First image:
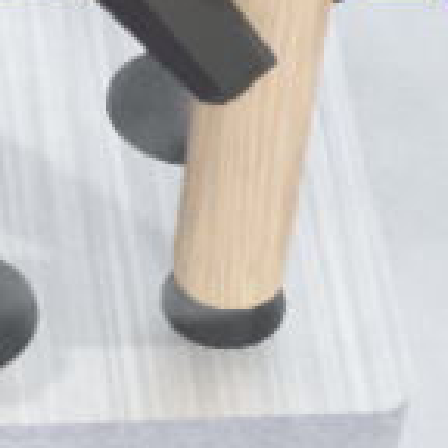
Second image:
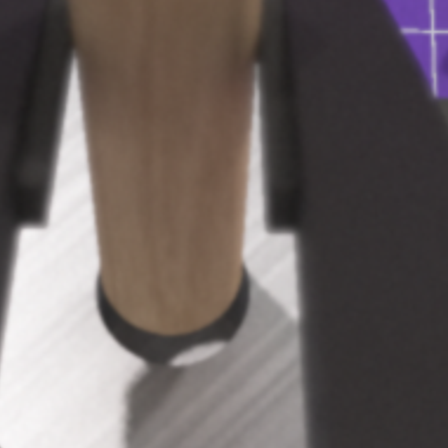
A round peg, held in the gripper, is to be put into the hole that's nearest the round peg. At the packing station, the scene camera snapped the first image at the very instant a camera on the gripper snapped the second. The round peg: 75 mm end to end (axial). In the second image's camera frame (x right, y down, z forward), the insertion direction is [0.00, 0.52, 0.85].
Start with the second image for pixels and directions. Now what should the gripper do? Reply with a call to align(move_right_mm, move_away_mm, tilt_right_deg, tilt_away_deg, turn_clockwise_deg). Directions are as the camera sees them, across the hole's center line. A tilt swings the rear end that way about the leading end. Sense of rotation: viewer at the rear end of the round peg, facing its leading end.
align(0.1, 0.0, 0, 0, 0)
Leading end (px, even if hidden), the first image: (228, 270)
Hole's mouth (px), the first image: (222, 301)
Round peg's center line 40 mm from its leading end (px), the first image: (261, 48)
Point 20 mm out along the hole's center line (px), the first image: (238, 197)
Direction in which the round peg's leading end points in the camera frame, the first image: [-0.02, 0.65, 0.76]
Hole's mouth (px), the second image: (172, 289)
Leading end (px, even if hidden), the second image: (171, 268)
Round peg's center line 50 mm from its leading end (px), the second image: (165, 35)
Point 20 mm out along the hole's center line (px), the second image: (171, 215)
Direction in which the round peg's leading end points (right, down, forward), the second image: [0.00, 0.52, 0.85]
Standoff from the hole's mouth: 6.1 mm
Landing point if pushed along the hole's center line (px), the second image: (171, 289)
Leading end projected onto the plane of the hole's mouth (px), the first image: (223, 300)
